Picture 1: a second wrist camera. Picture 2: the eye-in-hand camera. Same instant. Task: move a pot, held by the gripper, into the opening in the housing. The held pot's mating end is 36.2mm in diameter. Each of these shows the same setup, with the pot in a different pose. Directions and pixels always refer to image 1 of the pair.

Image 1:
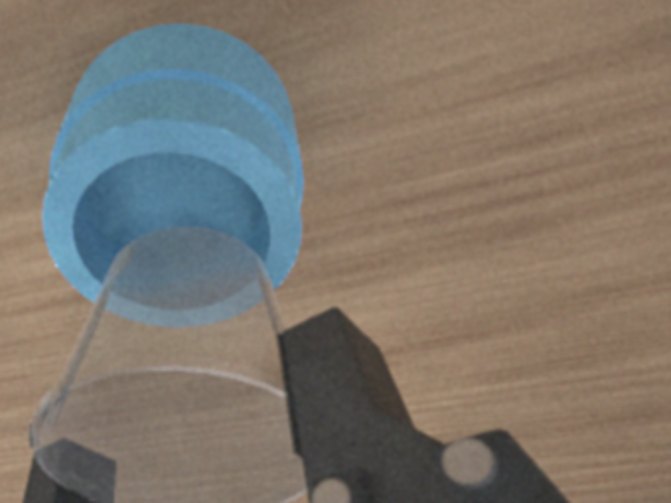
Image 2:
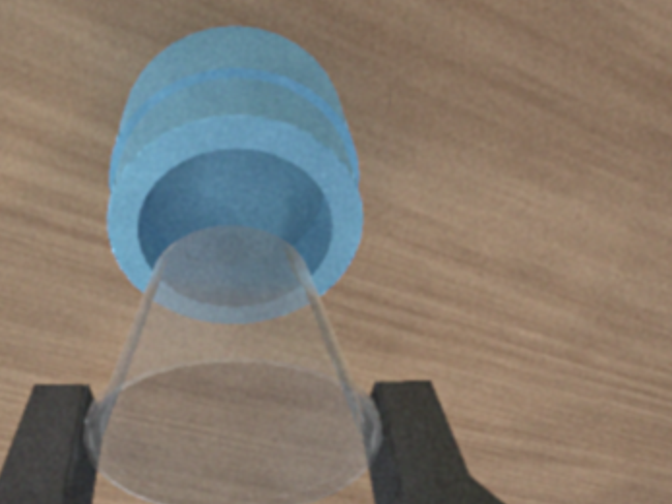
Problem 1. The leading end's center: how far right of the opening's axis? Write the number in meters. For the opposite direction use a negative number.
0.0047

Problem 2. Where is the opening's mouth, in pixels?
(170, 241)

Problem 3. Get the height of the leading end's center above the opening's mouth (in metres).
0.0090

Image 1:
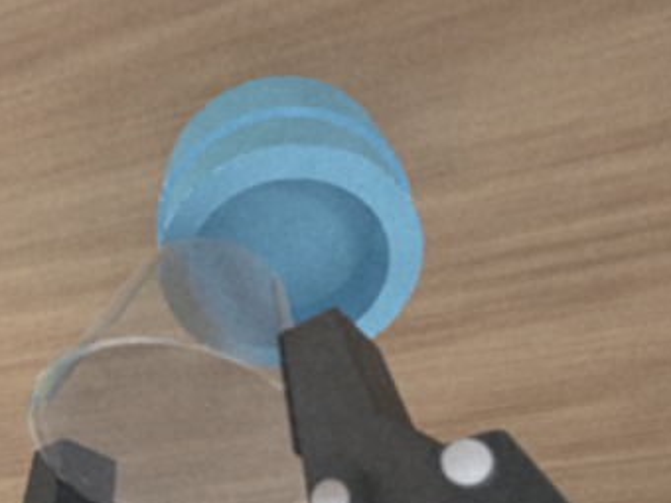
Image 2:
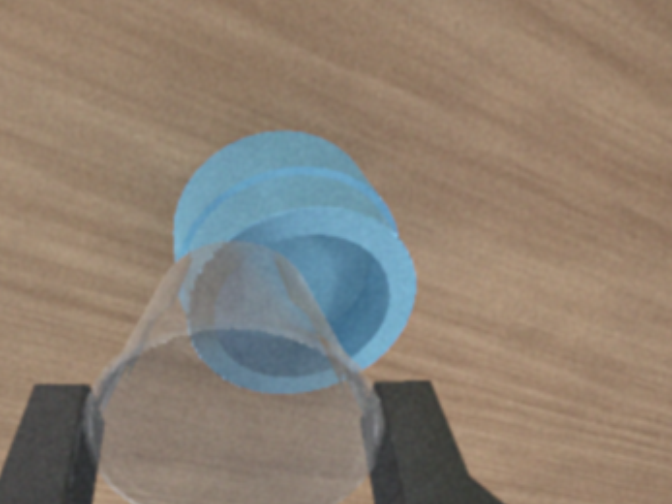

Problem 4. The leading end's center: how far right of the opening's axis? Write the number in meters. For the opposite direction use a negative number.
-0.0180

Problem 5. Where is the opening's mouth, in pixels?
(286, 272)

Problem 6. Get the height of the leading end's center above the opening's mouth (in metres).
0.0045

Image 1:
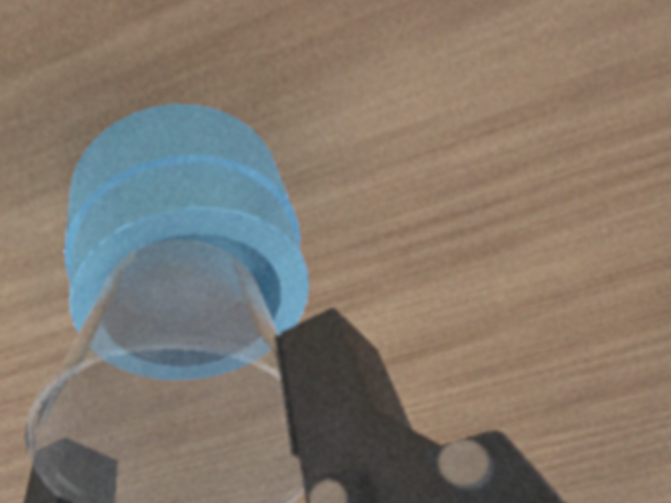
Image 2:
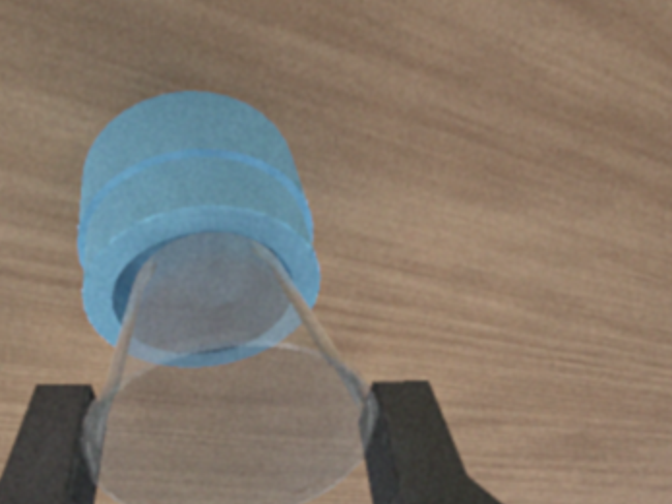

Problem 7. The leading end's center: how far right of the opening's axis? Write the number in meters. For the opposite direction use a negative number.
-0.0023

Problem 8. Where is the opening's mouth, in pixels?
(190, 307)

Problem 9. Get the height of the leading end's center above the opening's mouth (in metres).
0.0051

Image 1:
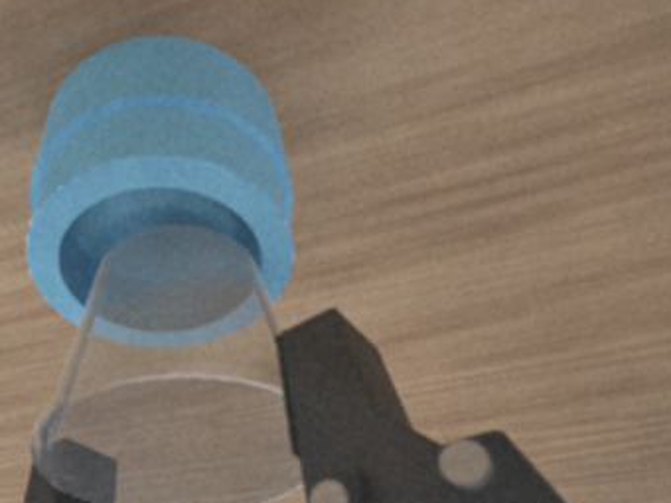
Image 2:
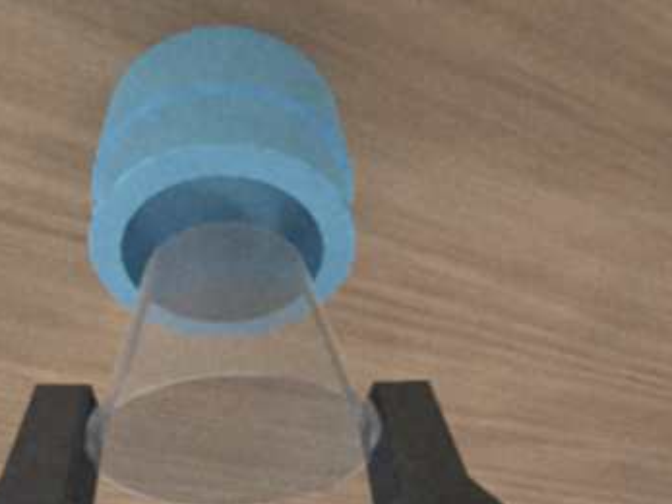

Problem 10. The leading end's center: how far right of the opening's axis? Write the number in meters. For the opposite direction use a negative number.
0.0039

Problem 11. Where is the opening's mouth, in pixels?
(160, 270)

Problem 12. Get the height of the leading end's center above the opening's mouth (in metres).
0.0024

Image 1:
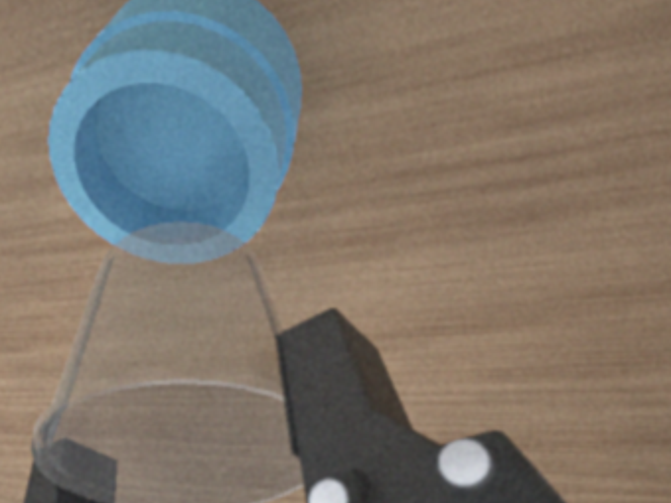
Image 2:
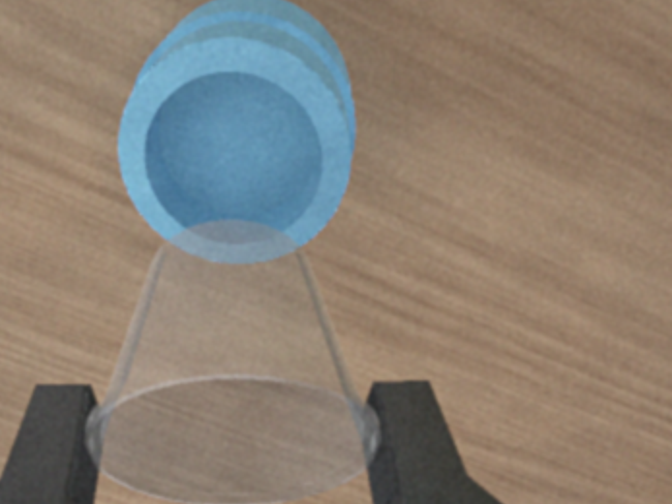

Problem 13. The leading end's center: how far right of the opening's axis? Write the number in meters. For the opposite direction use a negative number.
0.0139

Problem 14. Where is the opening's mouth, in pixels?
(159, 173)

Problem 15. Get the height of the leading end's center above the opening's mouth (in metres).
0.0289
